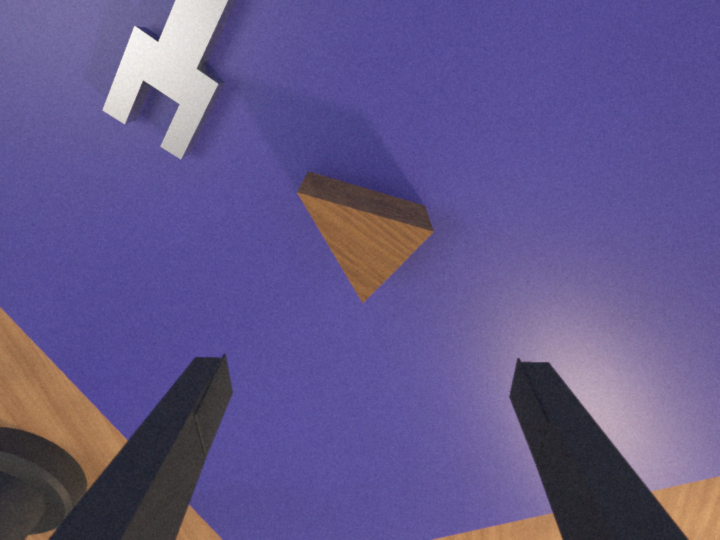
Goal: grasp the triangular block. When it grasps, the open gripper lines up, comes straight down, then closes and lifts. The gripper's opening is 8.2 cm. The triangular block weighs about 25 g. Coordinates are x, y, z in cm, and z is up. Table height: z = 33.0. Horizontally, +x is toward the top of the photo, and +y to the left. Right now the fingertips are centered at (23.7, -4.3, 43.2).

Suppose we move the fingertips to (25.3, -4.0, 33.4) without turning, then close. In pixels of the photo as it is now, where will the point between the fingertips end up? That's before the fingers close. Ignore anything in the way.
(366, 210)

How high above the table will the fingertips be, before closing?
0.4 cm

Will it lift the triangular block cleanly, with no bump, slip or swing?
Yes.

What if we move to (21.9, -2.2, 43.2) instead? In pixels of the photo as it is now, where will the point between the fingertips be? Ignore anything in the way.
(303, 419)

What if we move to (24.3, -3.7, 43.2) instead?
(351, 360)

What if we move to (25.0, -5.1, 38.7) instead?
(393, 265)

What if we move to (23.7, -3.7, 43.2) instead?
(350, 375)

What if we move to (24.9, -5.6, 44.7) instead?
(423, 381)

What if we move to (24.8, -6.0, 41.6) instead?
(425, 315)

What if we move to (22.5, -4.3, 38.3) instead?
(370, 317)
